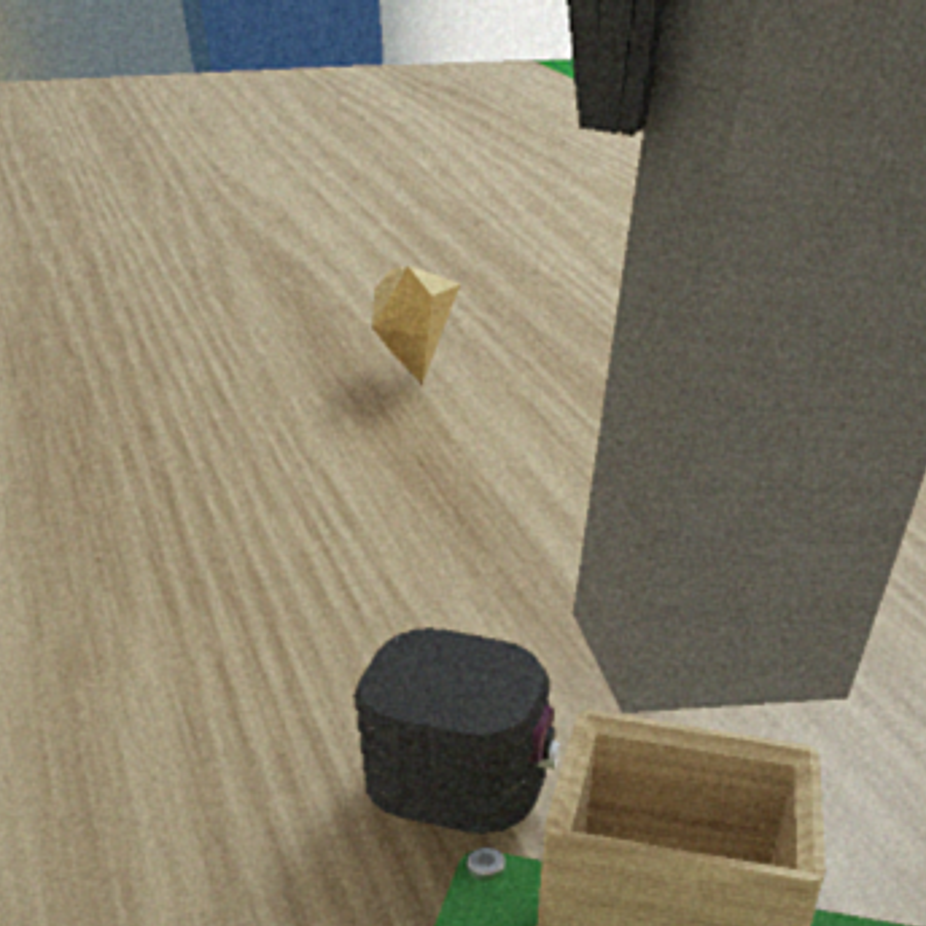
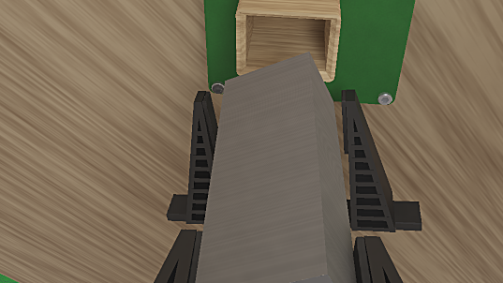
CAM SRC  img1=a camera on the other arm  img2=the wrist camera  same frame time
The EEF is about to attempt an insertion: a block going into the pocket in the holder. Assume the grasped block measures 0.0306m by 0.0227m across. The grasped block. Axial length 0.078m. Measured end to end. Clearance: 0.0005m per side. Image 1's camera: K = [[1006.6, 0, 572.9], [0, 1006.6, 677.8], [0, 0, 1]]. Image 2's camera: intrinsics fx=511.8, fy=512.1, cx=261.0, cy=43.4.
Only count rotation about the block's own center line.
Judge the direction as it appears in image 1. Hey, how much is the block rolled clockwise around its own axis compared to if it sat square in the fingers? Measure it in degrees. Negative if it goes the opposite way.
-25

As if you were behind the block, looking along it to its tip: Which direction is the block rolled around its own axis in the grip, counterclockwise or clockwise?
Counterclockwise

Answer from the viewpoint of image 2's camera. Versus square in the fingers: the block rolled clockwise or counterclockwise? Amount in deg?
Counterclockwise, 25°
